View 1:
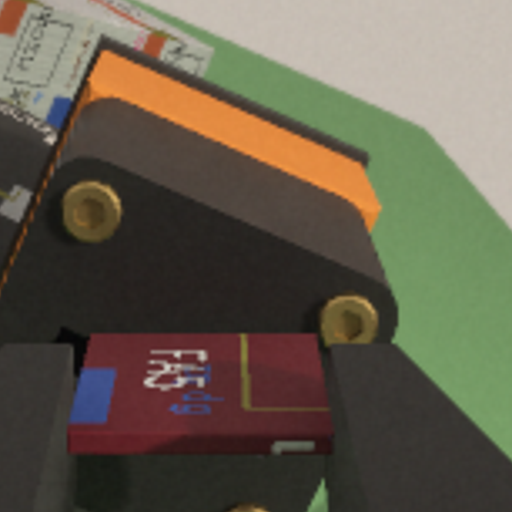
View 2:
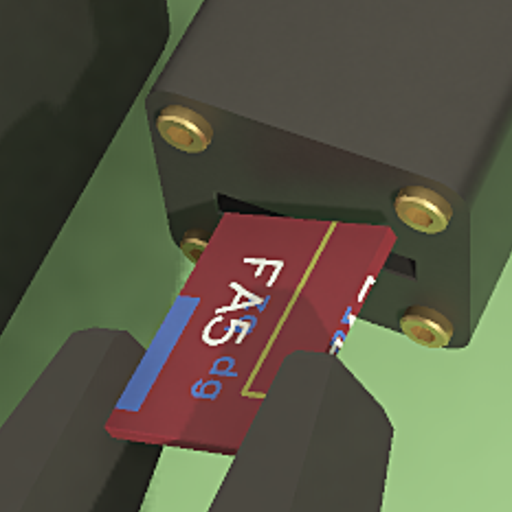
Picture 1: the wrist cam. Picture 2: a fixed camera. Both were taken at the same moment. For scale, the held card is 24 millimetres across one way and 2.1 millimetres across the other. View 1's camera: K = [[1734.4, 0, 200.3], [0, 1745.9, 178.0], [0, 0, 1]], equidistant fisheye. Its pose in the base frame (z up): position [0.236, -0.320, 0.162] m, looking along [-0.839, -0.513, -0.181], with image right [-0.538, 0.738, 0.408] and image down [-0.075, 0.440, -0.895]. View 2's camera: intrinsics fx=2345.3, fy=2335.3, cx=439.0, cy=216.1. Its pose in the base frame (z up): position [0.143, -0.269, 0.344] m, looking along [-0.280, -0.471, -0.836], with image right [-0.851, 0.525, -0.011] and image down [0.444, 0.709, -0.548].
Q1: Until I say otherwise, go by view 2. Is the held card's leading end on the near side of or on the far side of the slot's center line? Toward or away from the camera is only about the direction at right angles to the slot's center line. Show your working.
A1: View 2: leading end at (309, 223), slot at (314, 236)
View 1: leading end at (203, 342), slot at (163, 393)
Let g be the gap along the axis, d the offset away from view 2's camera, and s the offset to the right in view 2
s ≈ -1.1 mm
In view 2 it looks -1.1 mm out along the axis: 0.88 g + 0.48 d = -1.1
In view 1 it looks 3.9 mm across the axis (right is positive): -0.6 d + 0.8 s = 3.9
Solving: g = 3.1 mm, d = -8.0 mm
=> Near side
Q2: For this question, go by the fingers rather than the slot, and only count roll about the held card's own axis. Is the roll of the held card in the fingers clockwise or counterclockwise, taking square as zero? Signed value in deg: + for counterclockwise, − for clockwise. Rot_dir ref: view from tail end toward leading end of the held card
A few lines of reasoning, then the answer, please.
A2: Across its leading end, its midline runs from (229, 216) to (393, 231)
Square in the fingers, that would run from (229, 216) to (393, 231)
So it's rolled about 0°
=> 0
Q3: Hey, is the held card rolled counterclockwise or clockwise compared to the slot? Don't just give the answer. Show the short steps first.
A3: Across its leading end, its midline runs from (229, 216) to (393, 231)
Matched to the slot, that would run from (218, 191) to (403, 256)
So it's rolled about 24° counterclockwise
=> Counterclockwise
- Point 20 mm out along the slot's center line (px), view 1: (158, 456)
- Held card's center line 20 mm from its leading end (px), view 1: (201, 401)
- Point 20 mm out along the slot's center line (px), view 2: (244, 368)
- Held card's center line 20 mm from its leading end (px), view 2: (236, 359)
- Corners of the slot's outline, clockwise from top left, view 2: (214, 192), (413, 260), (414, 280), (218, 212)
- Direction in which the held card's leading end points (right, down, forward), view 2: [0.39, -0.77, 0.50]
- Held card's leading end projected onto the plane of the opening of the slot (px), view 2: (320, 203)
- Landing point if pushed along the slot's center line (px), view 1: (203, 334)
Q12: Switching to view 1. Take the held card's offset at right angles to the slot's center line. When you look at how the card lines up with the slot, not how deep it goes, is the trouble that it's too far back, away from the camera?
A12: No
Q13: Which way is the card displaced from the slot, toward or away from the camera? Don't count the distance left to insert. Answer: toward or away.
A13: toward
